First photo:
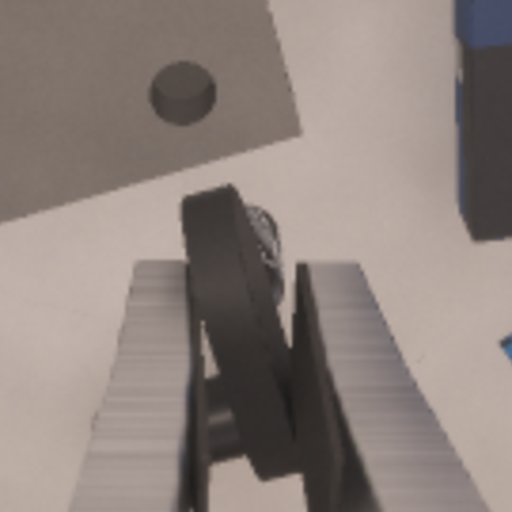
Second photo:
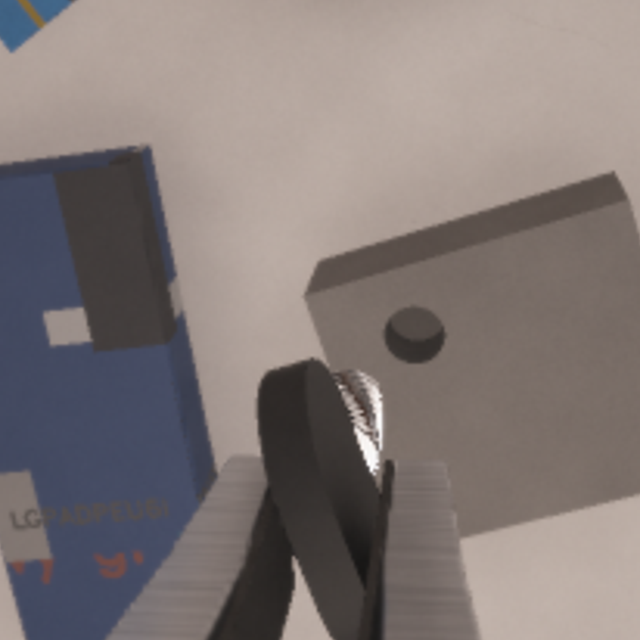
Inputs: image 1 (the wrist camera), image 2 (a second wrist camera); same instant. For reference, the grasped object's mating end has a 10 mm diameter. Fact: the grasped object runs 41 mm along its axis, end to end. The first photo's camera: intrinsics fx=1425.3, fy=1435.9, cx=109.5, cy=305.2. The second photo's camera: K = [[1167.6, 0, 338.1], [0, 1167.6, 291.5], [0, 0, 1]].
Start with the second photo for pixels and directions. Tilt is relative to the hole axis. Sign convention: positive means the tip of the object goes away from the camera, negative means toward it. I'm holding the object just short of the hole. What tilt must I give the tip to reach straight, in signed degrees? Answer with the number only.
2

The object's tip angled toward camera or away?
toward

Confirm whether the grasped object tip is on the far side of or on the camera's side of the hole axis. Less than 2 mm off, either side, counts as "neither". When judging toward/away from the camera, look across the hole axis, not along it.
camera's side
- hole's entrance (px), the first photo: [183, 94]
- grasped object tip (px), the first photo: [243, 235]
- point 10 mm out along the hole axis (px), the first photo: [184, 117]
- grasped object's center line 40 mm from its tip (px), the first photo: [251, 382]
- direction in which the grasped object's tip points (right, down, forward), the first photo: [0.06, -0.45, 0.89]
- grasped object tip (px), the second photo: [348, 400]
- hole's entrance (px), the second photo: [414, 335]
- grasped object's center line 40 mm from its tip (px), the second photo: [326, 559]
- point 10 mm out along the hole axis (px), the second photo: [411, 356]
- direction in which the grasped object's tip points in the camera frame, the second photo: [0.07, -0.35, 0.93]
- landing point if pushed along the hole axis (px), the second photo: [371, 307]
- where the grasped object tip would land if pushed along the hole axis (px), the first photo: [229, 124]

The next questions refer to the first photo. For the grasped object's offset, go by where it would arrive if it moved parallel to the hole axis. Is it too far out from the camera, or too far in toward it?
Too far out from the camera, 5.9 mm.
